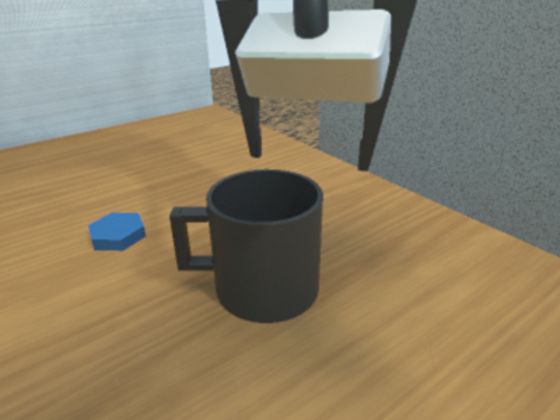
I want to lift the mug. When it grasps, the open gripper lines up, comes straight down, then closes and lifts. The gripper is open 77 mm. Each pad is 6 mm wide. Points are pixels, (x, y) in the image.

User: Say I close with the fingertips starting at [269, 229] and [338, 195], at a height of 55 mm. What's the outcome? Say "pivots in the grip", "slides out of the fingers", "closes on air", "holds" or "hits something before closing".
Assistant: holds
